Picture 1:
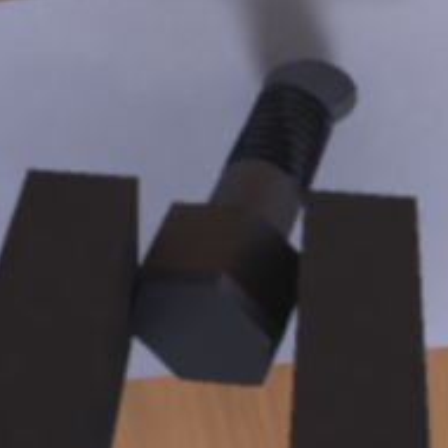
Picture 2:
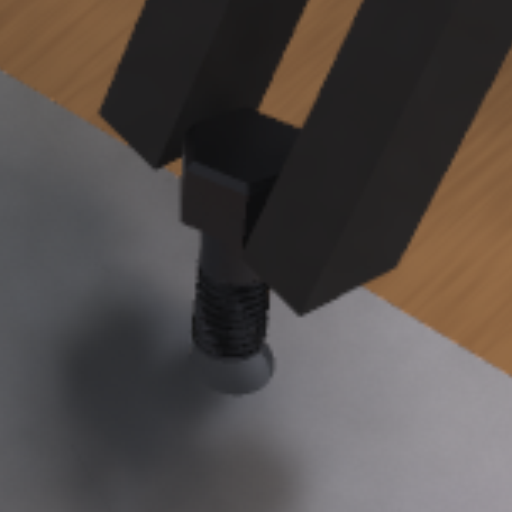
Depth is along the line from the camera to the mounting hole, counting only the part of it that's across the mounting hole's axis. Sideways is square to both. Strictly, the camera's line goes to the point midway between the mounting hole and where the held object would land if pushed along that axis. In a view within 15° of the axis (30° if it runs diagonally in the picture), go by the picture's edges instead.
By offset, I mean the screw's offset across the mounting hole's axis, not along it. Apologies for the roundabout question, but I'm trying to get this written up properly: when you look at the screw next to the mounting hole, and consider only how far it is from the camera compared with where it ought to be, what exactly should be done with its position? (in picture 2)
Move it closer to the camera

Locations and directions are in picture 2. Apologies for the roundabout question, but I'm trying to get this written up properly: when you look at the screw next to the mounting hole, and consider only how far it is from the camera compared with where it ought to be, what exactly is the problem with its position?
It's too far from the camera

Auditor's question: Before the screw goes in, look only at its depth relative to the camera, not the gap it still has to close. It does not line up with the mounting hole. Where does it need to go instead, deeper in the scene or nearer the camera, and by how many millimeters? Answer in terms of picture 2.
Nearer the camera, 0.8 mm

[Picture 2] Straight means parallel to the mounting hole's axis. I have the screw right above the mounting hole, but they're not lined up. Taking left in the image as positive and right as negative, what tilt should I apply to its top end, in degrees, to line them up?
-9°

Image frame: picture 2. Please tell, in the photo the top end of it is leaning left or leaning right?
left

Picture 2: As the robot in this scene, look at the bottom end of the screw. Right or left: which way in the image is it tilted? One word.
right

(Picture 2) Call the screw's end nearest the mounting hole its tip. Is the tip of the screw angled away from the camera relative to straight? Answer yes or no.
no

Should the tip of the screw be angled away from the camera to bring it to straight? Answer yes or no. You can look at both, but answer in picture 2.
yes

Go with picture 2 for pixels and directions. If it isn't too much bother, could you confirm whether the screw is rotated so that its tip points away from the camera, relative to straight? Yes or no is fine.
No

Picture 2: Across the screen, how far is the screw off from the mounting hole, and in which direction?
1.3 mm to the left
